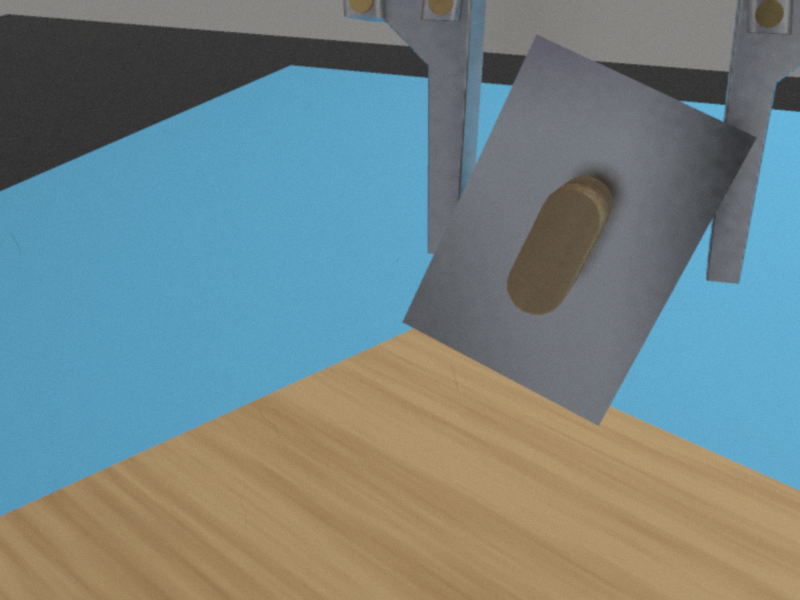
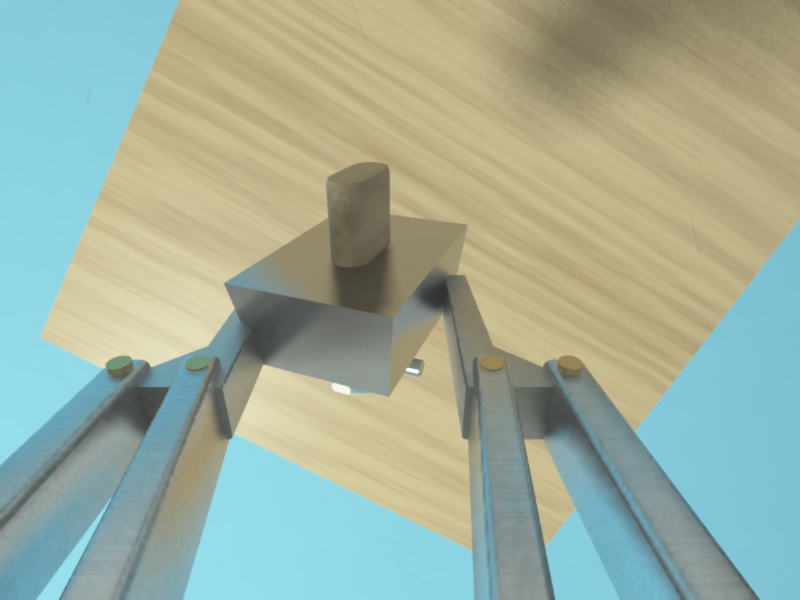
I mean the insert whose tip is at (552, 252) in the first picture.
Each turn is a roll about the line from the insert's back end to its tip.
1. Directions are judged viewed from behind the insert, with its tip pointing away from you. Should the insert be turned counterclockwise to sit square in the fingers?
No
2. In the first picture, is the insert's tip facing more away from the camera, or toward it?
Toward
